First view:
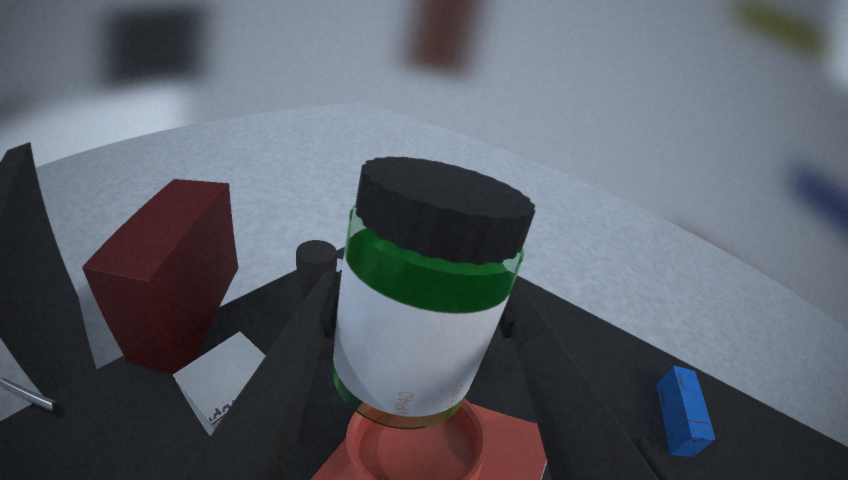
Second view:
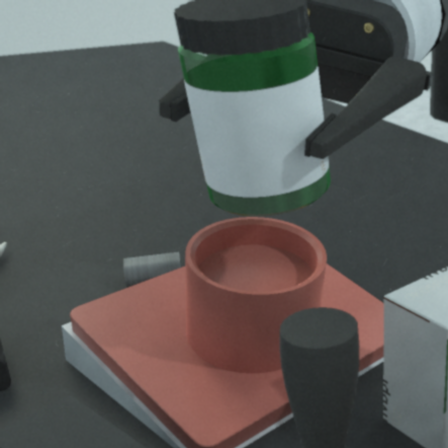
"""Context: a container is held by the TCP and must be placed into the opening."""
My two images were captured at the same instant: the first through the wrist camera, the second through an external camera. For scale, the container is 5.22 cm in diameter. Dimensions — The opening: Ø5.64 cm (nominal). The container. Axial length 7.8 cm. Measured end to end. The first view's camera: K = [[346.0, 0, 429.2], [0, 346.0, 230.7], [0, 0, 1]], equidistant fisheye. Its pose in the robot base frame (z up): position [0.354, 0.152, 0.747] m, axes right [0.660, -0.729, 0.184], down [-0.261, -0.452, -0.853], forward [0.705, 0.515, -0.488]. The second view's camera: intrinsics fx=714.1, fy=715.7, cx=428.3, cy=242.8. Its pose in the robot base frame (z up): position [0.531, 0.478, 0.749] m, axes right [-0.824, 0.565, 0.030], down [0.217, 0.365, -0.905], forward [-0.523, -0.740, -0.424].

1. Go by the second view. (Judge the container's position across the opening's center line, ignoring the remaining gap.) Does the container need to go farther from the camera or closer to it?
Farther from the camera, by 6.2 mm.
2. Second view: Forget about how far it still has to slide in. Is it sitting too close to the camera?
Yes
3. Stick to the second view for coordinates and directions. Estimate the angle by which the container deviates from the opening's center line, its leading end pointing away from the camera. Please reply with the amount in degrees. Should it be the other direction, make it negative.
-3
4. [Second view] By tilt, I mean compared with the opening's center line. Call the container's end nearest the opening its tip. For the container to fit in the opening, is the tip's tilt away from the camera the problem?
No
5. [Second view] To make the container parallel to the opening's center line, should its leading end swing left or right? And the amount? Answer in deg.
12° left
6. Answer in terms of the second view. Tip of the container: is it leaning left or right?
Right.
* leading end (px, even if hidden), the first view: [399, 377]
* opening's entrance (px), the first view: [416, 435]
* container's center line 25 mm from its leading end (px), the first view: [412, 329]
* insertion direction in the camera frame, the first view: [-0.02, 0.91, 0.42]
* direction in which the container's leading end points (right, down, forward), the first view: [-0.22, 0.90, 0.38]
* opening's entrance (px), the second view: [257, 252]
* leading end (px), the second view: [271, 190]
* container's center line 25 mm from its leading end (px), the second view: [262, 136]
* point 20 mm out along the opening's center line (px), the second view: [259, 216]
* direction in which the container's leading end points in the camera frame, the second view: [0.03, 0.86, 0.51]
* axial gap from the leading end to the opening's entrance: 37.5 mm
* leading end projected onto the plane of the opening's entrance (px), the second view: [266, 260]
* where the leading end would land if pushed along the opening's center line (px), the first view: [403, 427]
